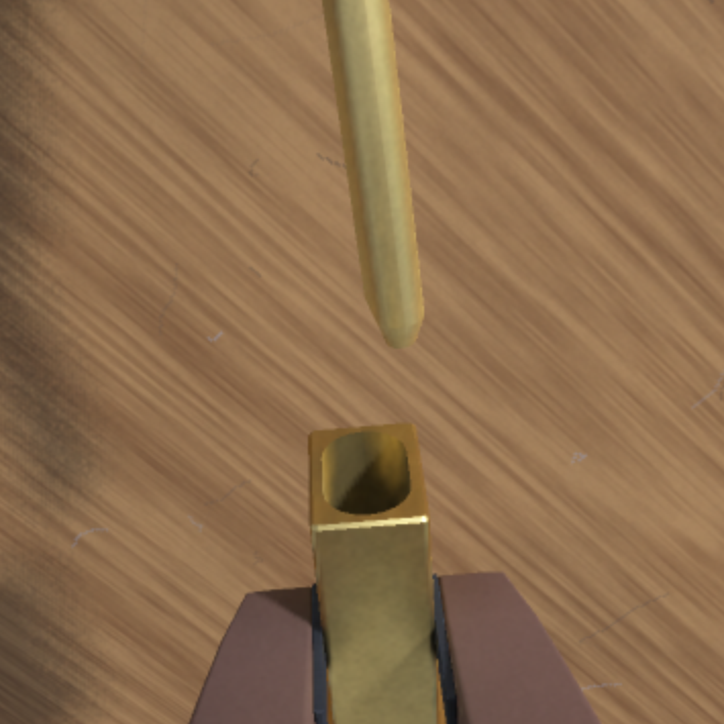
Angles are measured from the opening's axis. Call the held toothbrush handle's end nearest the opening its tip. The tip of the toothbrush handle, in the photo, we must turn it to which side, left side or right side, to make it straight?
left

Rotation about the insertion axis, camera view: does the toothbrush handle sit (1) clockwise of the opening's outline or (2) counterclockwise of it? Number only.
2

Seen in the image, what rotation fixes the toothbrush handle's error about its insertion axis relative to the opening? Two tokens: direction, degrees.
clockwise 9

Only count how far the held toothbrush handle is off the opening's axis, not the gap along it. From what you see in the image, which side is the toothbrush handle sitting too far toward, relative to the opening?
The right

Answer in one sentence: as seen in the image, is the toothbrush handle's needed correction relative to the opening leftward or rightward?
Its needed correction is leftward.

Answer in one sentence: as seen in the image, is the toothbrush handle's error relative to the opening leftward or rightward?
Its error is rightward.

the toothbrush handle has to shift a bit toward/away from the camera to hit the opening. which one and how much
toward, 20.2 mm
